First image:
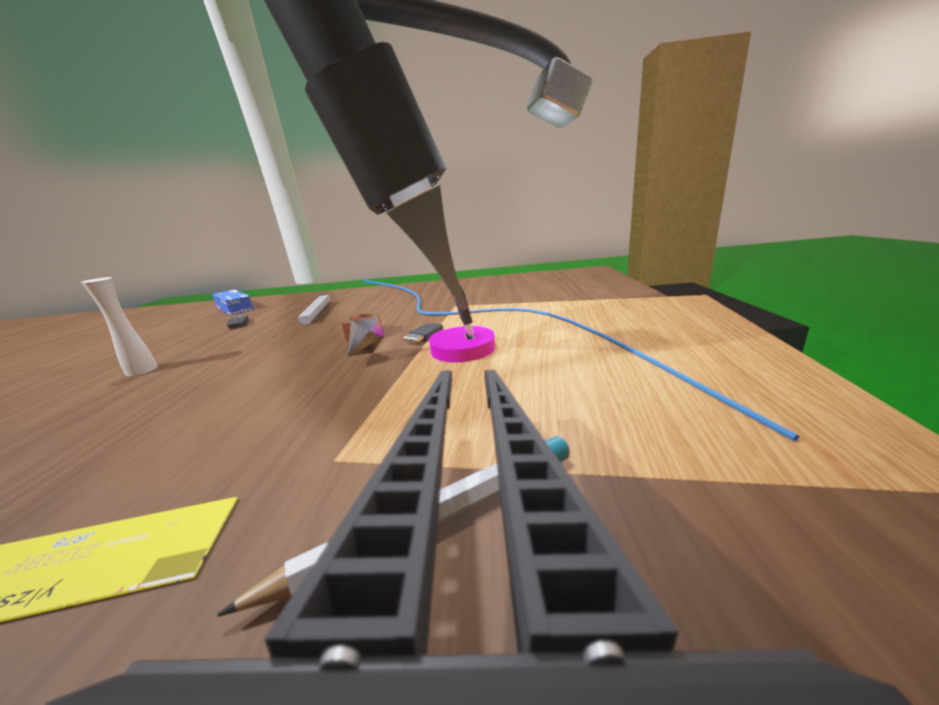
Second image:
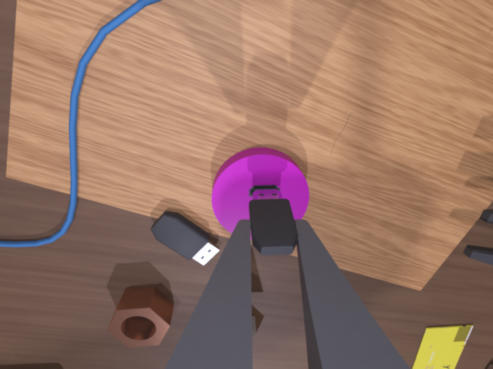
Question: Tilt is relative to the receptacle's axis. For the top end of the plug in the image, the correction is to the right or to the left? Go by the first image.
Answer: right
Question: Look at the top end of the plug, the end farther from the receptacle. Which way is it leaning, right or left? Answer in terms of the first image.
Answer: Left
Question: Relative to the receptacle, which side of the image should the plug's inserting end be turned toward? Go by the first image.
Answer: Left
